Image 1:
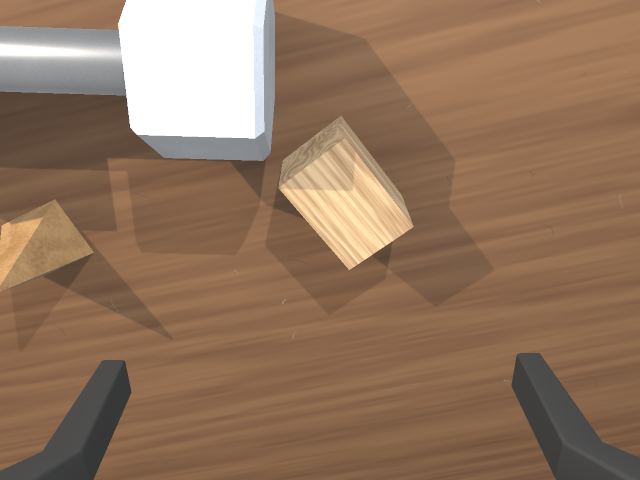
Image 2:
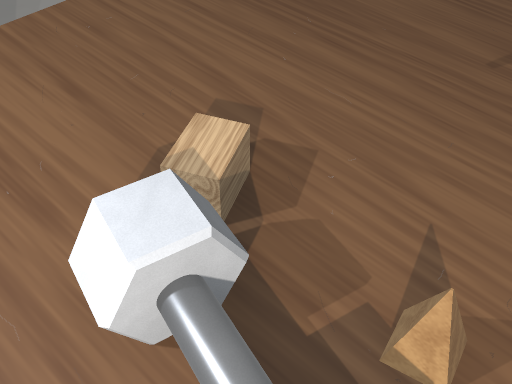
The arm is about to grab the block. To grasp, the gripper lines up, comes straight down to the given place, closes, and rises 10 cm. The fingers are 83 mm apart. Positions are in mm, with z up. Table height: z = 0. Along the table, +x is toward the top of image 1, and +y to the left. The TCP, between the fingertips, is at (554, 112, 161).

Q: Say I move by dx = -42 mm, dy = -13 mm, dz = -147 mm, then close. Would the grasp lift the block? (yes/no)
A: no

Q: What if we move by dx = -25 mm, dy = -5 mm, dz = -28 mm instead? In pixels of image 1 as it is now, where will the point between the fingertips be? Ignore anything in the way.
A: (336, 379)

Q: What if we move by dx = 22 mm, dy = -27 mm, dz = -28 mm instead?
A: (431, 226)

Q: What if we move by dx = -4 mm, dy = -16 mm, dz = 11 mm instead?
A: (402, 423)

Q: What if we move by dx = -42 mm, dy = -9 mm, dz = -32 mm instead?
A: (349, 413)

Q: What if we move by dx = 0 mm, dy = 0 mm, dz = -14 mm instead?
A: (320, 335)

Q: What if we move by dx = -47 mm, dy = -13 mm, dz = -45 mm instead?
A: (358, 397)

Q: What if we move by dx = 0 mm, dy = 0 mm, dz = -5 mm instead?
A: (321, 358)

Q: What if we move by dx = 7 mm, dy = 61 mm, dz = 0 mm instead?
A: (31, 348)
